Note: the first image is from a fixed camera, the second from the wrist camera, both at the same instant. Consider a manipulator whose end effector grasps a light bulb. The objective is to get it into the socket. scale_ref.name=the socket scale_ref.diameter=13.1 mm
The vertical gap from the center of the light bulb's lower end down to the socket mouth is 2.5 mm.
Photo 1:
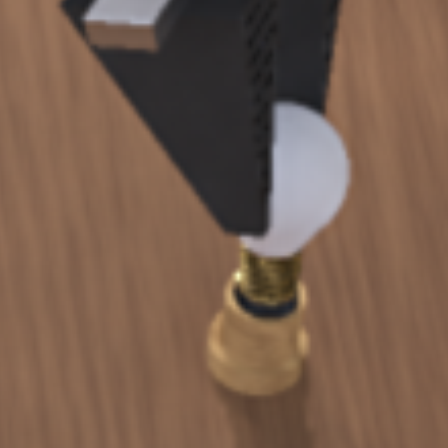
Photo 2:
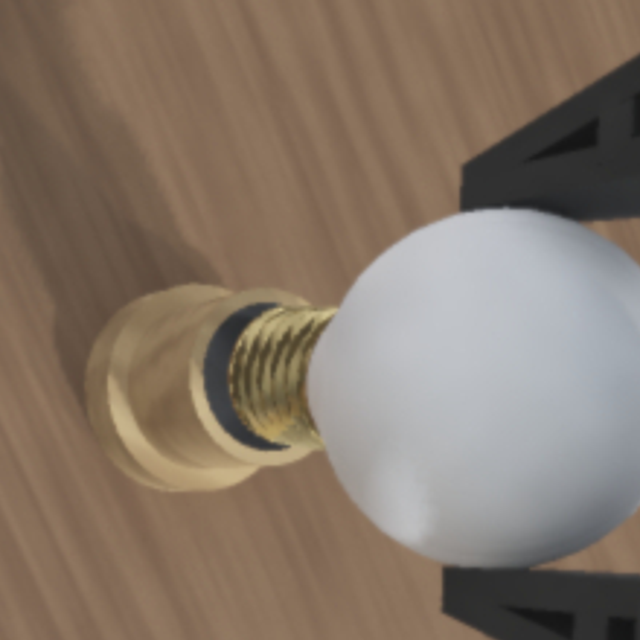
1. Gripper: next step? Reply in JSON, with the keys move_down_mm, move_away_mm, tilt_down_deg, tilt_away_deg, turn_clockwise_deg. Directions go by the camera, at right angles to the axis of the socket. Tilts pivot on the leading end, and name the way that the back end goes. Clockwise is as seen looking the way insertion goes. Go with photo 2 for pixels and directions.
{"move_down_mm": 0.0, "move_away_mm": 0.1, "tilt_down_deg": -8, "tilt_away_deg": -4, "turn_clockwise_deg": 0}
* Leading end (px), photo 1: (268, 286)
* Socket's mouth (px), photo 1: (266, 294)
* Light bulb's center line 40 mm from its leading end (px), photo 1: (283, 116)
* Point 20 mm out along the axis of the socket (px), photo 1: (279, 223)
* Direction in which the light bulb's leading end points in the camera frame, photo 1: [-0.04, 0.73, 0.68]
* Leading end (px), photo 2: (282, 374)
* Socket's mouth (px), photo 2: (269, 377)
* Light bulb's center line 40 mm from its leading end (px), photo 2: (629, 402)
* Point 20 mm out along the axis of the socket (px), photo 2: (396, 357)
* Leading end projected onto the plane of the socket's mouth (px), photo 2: (268, 377)
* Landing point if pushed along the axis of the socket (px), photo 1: (266, 294)
